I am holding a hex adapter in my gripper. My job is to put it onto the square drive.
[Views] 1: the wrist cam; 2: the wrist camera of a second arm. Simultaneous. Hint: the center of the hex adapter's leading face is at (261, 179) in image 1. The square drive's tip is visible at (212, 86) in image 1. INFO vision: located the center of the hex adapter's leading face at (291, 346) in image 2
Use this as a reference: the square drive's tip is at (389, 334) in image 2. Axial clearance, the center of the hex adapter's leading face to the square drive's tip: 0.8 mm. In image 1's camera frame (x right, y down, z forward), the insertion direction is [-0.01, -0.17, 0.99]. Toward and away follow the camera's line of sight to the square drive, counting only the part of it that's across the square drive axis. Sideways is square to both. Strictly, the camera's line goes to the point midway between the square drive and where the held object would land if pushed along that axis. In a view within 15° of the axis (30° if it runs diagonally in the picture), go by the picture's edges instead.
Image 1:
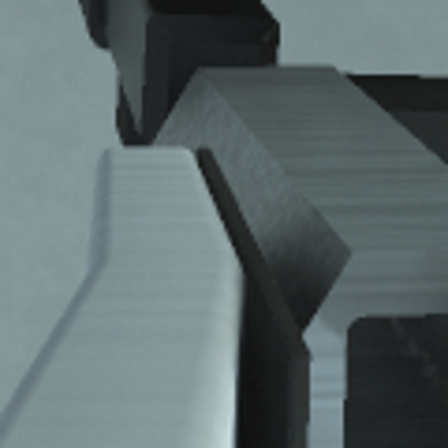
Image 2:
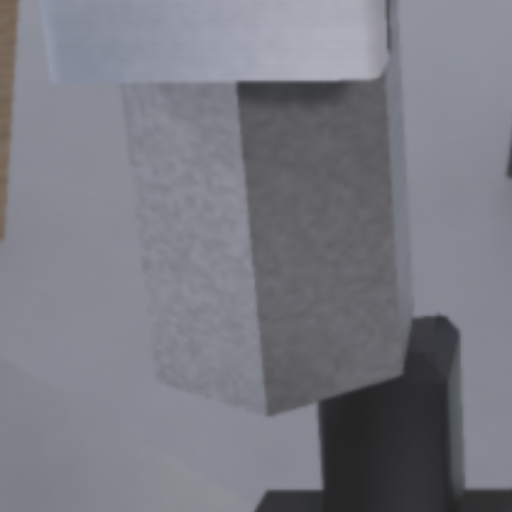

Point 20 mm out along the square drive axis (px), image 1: (257, 169)
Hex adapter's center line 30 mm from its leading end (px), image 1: (388, 340)
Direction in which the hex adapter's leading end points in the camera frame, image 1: [-0.08, -0.17, 0.98]
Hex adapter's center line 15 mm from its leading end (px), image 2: (274, 149)
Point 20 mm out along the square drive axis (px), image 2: (376, 70)
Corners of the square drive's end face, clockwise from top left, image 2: (345, 313), (448, 312), (436, 357), (326, 358)
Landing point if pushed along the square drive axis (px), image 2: (292, 357)
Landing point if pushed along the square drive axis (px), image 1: (259, 175)

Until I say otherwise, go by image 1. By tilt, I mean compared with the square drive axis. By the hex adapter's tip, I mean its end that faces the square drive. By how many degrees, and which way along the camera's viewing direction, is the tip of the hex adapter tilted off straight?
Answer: 2° toward the camera

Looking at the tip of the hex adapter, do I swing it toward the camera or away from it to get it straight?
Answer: Away

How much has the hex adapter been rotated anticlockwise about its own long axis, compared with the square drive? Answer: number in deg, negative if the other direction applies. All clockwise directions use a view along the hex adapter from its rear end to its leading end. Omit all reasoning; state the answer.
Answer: +2

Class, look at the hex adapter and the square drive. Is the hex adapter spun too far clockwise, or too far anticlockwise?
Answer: anticlockwise

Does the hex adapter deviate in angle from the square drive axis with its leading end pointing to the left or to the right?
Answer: Left

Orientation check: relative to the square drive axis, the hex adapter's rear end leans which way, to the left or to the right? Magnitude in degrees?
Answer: Right, 4°

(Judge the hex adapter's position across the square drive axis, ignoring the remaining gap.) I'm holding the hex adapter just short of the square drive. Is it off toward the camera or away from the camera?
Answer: It's off away from the camera.

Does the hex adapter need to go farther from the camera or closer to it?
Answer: Closer to the camera, by 7.4 mm.

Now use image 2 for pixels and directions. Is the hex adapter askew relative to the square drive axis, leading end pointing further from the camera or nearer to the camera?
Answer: Further
